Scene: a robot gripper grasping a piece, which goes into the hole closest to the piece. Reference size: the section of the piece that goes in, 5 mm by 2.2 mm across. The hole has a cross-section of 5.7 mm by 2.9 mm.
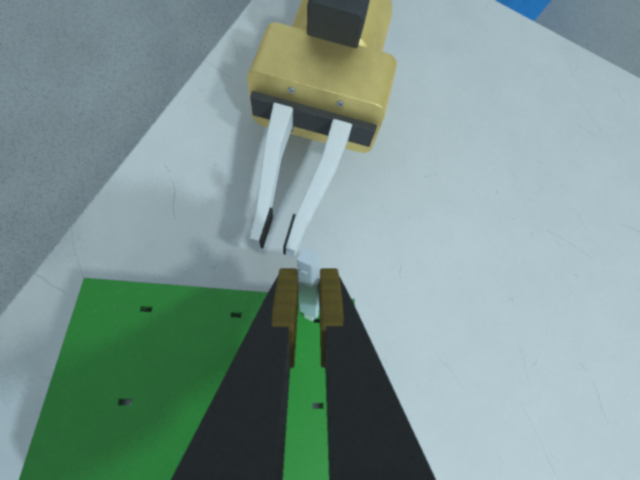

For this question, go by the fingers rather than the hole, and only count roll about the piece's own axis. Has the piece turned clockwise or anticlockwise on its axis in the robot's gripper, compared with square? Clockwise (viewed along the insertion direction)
Clockwise
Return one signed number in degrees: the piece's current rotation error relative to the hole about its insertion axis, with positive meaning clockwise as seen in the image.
27
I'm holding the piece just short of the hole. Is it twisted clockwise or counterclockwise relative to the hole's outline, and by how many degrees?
Clockwise, 27 degrees.
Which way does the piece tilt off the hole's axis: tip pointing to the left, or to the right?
Right
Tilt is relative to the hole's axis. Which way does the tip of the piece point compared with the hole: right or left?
Right
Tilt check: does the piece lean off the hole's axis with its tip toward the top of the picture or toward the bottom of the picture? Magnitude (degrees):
6 degrees down
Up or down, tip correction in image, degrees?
Up 6°
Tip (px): [309, 317]
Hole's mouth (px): [318, 320]
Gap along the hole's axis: 3.1 mm
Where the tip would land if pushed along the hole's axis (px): [308, 319]
